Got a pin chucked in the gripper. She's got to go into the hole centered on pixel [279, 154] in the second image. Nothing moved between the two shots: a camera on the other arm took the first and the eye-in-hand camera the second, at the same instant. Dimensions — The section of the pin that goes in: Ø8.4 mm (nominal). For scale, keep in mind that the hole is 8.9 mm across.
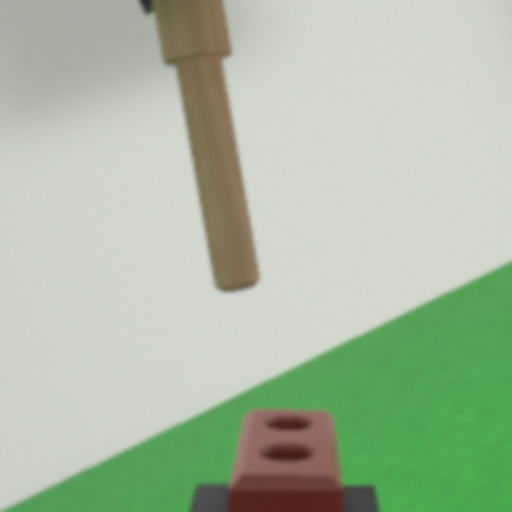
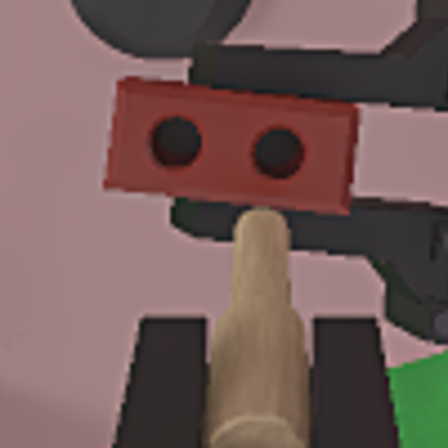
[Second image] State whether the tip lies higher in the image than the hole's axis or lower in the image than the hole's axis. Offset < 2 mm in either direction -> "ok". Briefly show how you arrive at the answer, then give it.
Tip at (261, 231), hole at (279, 154)
Gap along the axis ≈ 29.0 mm
Pushed straight in, it lands at (258, 210)
Its miss has a component of 55.4 px down in the image
Scale that way ≈ 5.83 px/mm
Offset = 55.4 / 5.83 = 9.5 mm
Answer: Lower
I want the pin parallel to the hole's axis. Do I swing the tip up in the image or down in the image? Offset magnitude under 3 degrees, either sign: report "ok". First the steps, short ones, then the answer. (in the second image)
Tip at (261, 231)
50 mm back along its center line: (259, 367)
If it were straight, that would be at (269, 283)
The difference has a component of 86.0 px down in the image
At about 8.38 px/mm, that's 86.0 / 8.38 = 10.3 mm
Its rear end leans asin(10.3 / 50) = 12° that way, so its tip points up in the image
Answer: Down
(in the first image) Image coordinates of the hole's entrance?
(287, 452)
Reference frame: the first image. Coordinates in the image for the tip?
(238, 289)
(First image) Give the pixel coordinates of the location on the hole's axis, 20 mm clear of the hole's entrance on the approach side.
(291, 342)
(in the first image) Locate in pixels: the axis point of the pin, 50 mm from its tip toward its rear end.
(190, 14)
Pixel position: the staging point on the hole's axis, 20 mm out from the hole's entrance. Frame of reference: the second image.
(283, 164)
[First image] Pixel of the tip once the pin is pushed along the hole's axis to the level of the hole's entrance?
(232, 447)
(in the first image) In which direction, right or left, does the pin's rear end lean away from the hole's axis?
Left
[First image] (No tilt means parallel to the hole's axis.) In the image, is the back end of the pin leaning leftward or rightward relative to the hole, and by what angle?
Leftward, 12°
